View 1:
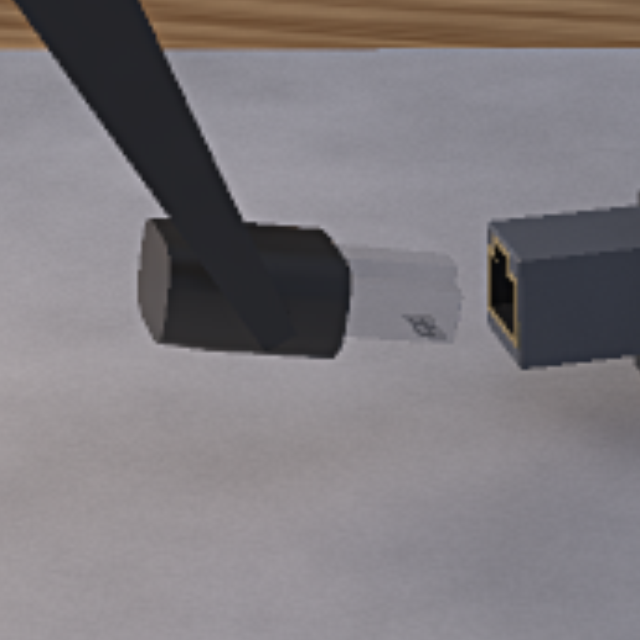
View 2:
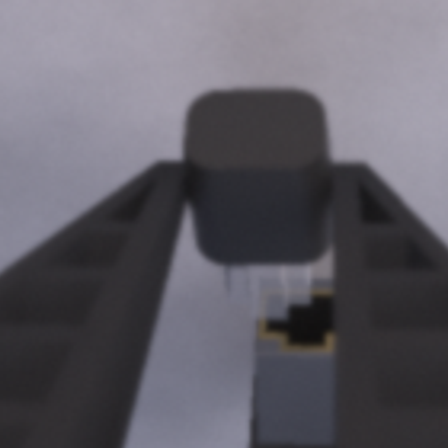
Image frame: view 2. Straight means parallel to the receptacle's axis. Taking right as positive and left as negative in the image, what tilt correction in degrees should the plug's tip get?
-1.6°
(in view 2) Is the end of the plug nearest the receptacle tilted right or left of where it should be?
right
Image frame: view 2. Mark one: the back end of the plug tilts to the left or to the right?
left
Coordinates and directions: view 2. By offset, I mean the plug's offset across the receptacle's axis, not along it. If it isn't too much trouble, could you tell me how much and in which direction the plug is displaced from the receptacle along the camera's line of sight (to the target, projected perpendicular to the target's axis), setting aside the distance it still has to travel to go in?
1.7 mm toward the camera
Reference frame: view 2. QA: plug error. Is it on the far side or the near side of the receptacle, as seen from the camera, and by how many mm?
Near side, 1.7 mm
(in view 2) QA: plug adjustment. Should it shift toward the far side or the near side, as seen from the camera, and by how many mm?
Far side, 1.7 mm
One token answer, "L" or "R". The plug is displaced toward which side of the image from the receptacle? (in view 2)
L
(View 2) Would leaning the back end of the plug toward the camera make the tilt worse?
Yes
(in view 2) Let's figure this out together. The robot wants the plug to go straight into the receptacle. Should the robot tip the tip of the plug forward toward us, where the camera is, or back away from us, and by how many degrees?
Forward toward us, 11.4 degrees.
